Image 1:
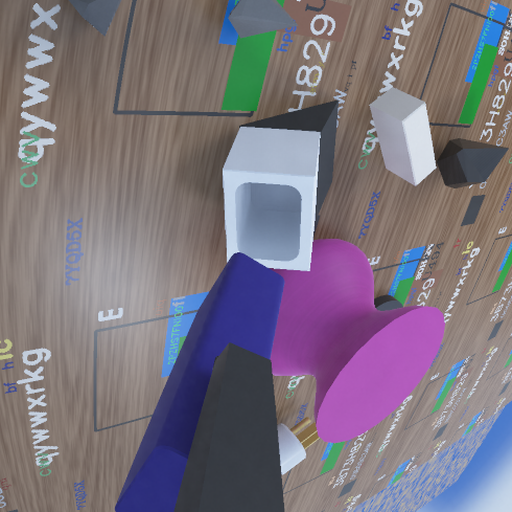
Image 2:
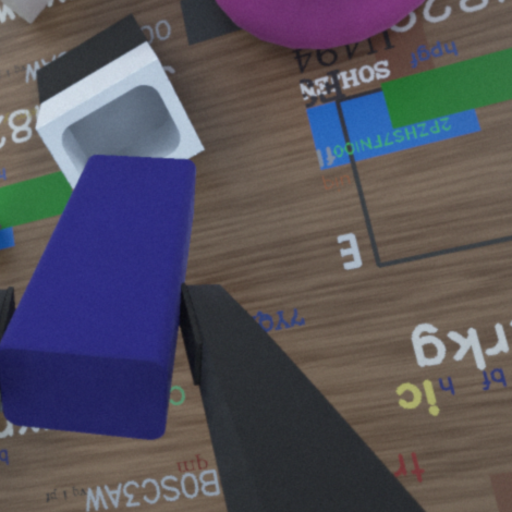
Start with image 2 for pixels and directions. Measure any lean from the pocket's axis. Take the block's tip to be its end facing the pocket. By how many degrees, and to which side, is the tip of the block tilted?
13° to the right

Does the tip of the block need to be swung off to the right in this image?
No.

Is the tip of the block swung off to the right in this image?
Yes.

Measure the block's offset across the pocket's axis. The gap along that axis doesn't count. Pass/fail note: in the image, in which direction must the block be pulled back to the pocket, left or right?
Left

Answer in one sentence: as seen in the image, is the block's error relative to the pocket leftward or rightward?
Its error is rightward.

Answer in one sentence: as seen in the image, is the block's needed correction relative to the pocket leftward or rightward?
Its needed correction is leftward.

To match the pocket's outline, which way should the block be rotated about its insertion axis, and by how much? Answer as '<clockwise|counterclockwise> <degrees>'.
counterclockwise 29

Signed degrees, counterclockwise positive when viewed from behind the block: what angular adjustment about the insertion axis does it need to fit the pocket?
+29

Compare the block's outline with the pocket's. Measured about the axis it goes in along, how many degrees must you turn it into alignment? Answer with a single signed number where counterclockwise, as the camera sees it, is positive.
+29 degrees

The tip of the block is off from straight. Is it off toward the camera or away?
toward

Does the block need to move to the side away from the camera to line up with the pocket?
No

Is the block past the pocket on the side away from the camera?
Yes

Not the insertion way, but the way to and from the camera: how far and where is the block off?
3.5 mm too far from the camera
